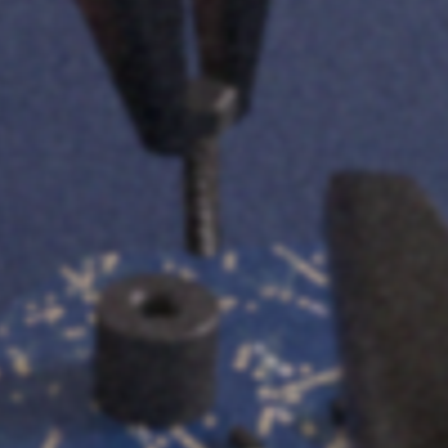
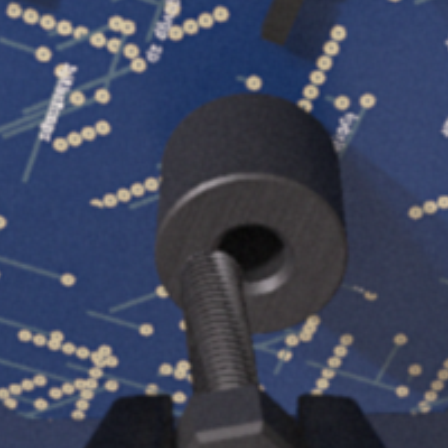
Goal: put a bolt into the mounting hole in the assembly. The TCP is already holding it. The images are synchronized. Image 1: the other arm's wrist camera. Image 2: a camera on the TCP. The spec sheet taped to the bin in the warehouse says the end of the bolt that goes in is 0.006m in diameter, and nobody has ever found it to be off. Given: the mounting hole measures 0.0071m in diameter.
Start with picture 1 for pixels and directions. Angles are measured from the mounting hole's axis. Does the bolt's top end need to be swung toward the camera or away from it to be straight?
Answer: The top end needs to be swung away from the camera.
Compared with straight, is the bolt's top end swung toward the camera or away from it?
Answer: The top end is swung toward the camera.
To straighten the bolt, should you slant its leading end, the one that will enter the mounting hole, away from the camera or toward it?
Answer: toward
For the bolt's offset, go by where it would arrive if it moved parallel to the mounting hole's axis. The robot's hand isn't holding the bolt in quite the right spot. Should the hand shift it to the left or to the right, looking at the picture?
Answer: It should shift it to the left.
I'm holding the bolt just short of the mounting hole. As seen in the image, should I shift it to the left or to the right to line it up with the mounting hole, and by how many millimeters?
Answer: To the left, 6.6 mm
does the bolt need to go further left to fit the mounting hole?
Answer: yes
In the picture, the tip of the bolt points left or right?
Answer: right
